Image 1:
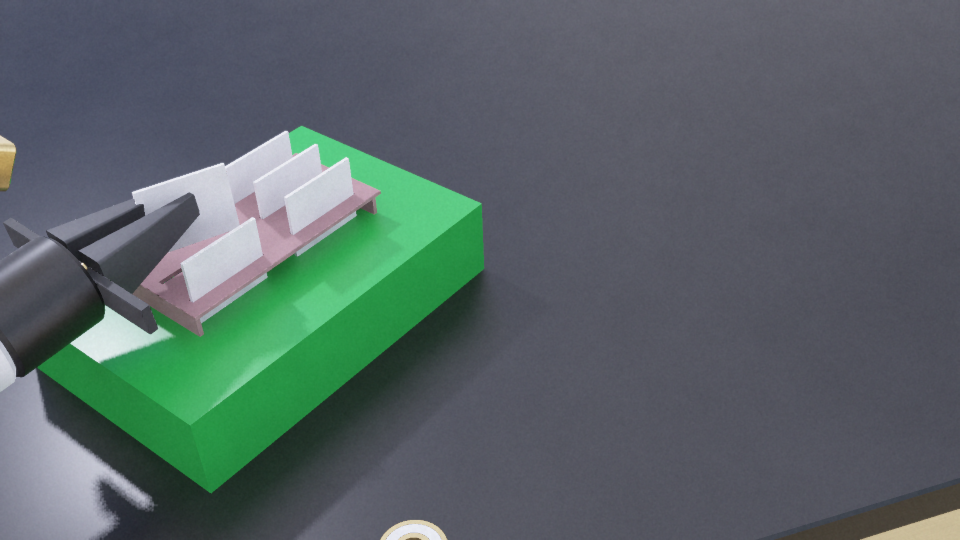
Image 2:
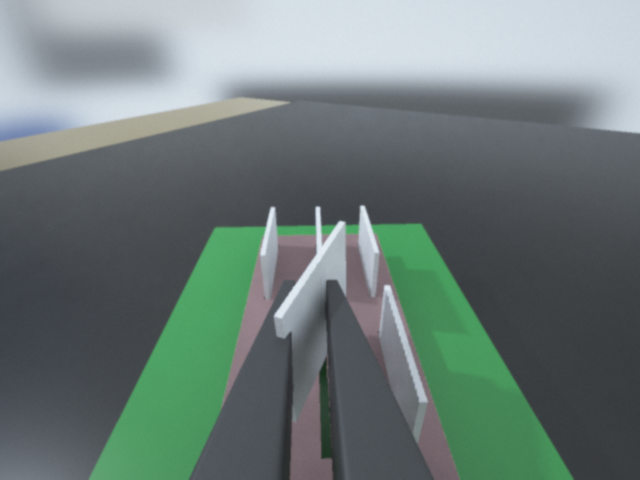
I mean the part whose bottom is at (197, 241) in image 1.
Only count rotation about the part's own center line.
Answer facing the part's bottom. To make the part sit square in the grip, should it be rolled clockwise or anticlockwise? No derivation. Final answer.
Clockwise
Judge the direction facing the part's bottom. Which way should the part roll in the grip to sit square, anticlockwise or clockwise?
Clockwise
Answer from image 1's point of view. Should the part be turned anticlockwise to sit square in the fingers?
Yes
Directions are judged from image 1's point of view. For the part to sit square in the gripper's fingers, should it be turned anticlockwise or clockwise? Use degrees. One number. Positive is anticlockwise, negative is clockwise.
+22
